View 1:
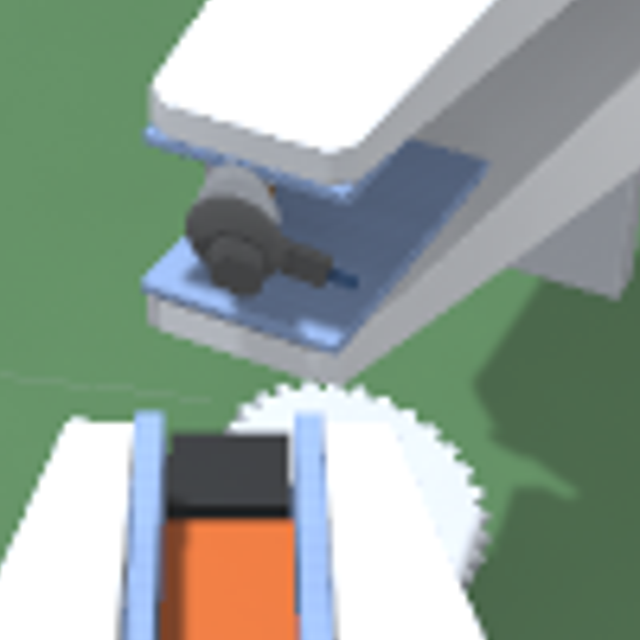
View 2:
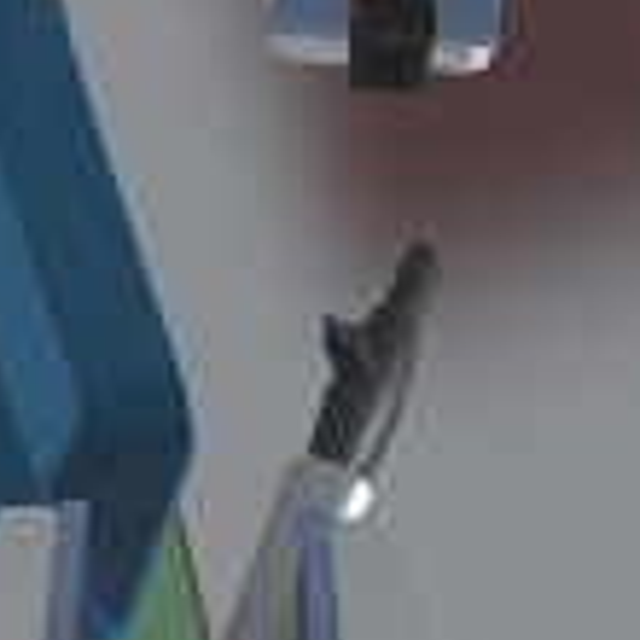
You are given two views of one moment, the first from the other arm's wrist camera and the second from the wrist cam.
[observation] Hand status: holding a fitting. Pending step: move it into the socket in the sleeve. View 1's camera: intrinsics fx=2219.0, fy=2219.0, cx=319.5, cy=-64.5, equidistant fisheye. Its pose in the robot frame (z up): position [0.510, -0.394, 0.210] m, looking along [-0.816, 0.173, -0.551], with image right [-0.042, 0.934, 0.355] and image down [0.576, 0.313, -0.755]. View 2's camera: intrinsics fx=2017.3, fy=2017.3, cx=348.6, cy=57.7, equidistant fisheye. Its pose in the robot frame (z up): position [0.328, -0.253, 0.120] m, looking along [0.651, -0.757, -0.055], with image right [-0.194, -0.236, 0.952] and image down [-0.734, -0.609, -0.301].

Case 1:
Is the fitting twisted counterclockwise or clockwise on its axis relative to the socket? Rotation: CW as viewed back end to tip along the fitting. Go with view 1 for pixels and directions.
Counterclockwise
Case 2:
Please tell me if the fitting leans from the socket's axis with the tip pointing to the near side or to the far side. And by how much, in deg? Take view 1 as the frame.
20° to the near side
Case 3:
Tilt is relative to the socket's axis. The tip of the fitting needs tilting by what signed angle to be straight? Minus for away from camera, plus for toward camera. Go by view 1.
-20°
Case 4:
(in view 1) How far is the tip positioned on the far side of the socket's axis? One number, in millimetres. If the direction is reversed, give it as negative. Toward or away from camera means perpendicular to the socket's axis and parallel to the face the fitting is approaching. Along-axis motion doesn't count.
-2
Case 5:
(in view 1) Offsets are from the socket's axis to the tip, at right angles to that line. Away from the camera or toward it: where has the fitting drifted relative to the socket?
Toward it
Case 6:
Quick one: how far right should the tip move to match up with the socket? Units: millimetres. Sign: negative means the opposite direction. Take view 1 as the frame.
0
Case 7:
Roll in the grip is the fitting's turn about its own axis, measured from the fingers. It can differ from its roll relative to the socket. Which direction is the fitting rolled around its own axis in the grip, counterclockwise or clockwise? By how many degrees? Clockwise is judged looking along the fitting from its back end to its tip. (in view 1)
Hard to tell from this view: somewhere between 1° clockwise and 27° counterclockwise. I'd look again from closer, or from another side.
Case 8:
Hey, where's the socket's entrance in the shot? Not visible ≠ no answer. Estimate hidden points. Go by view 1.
[229, 466]
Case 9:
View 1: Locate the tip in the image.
[236, 277]
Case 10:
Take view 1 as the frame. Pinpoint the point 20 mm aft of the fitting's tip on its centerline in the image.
[235, 216]
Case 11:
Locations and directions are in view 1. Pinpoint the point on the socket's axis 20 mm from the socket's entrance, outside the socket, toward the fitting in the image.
[231, 280]
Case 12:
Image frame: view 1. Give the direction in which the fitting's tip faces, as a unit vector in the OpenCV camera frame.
[0.04, 0.07, -1.00]
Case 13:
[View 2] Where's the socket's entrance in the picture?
[392, 66]
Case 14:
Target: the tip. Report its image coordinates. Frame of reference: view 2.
[425, 258]
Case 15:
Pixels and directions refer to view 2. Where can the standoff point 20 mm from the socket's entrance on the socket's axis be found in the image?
[396, 293]
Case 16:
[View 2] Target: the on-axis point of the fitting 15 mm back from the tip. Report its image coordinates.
[350, 433]
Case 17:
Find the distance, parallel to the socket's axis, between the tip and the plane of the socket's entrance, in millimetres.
17 mm
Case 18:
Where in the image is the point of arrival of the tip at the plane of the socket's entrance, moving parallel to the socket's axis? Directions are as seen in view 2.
[420, 65]
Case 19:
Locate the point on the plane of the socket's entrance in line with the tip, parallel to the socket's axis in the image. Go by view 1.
[235, 438]
